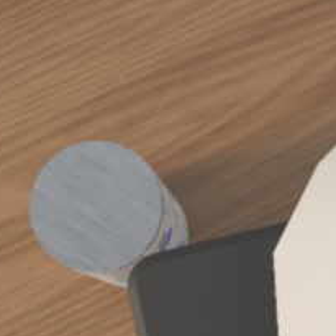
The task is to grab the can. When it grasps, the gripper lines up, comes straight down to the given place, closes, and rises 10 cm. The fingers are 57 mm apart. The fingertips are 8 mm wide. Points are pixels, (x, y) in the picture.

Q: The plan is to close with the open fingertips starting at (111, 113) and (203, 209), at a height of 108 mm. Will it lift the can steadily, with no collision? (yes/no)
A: no
